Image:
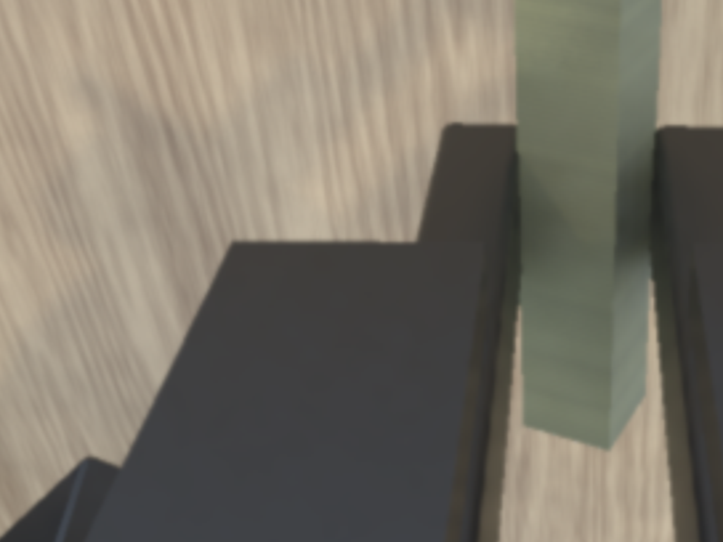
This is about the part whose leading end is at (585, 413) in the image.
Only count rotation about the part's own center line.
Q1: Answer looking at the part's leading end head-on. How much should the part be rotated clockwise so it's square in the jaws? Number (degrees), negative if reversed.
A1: 24

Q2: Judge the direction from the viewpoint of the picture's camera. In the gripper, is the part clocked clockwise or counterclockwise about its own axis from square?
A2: Clockwise

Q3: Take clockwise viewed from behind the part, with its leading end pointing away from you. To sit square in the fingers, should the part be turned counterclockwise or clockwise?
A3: Counterclockwise

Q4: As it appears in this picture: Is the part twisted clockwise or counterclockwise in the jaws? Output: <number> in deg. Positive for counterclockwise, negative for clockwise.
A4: -24

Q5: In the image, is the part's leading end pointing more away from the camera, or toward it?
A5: Away
